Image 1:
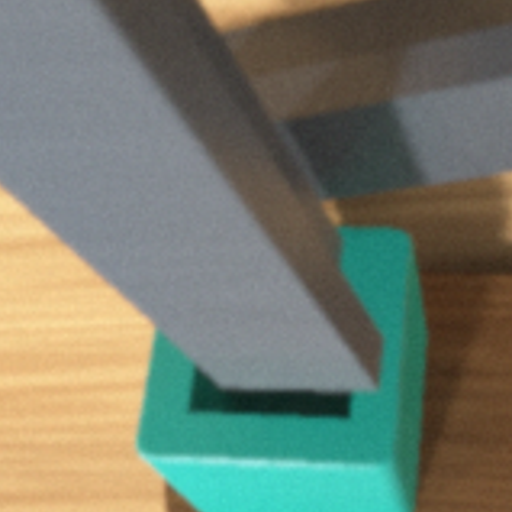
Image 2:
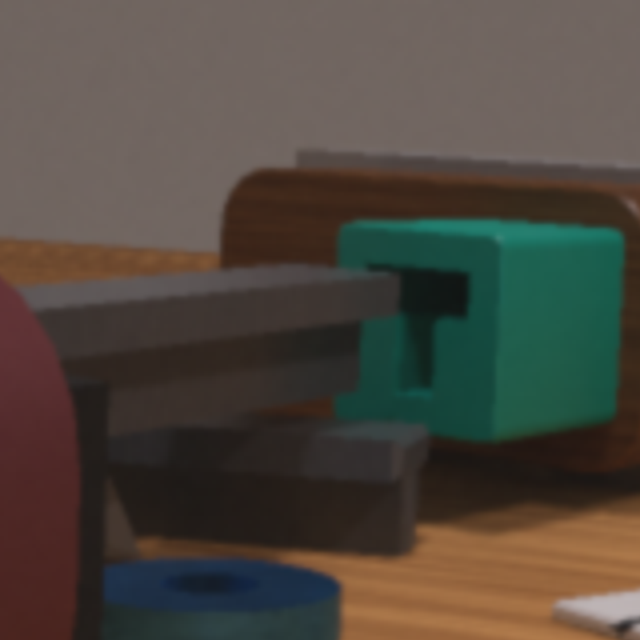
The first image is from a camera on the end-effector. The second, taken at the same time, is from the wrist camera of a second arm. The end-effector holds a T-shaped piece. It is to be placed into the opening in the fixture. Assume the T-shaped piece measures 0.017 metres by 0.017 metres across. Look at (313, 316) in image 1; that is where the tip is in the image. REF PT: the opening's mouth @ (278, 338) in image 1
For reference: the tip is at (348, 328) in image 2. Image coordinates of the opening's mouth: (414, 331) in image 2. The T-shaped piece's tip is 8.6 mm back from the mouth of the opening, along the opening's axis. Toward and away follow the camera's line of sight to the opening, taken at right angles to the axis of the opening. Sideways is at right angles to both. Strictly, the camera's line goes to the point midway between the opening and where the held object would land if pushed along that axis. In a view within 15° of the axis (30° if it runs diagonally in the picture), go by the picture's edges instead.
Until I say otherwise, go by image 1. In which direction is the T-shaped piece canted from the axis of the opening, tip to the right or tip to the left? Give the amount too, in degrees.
right, 7 deg
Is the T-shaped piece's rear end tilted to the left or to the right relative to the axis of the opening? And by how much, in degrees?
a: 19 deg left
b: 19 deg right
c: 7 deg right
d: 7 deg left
d
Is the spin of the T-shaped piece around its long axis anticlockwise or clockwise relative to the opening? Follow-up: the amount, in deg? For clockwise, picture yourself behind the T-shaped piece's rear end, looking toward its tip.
clockwise, 1 deg
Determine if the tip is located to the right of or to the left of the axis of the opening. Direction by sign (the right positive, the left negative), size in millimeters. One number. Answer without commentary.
4.4
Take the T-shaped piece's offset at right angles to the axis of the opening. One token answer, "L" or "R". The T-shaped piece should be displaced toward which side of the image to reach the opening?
L
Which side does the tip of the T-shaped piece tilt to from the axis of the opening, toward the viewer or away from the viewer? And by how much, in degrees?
toward, 4 deg
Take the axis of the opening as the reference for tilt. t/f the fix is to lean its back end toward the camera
true
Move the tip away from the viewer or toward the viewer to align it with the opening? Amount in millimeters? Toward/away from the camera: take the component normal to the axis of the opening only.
away, 2.9 mm
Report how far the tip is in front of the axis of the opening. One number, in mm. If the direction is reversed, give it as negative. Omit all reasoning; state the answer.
2.9
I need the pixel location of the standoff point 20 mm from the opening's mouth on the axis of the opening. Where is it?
(245, 270)
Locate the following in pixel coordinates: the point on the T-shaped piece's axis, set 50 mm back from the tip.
(122, 63)
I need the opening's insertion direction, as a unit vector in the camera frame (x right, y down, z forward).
[0.01, 0.42, 0.91]
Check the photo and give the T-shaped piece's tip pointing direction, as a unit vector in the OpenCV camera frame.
[0.14, 0.42, 0.90]
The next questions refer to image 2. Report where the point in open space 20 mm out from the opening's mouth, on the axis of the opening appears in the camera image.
(327, 340)
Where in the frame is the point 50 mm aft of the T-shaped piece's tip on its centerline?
(140, 356)
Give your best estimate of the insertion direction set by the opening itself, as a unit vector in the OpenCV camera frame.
[0.57, -0.11, 0.81]
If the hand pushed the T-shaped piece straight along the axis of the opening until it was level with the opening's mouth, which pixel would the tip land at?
(385, 325)
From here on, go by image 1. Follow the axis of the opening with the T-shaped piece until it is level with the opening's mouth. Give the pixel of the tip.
(323, 343)
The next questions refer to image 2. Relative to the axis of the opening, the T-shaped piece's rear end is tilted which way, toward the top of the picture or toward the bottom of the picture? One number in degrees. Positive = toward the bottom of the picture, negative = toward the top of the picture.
1
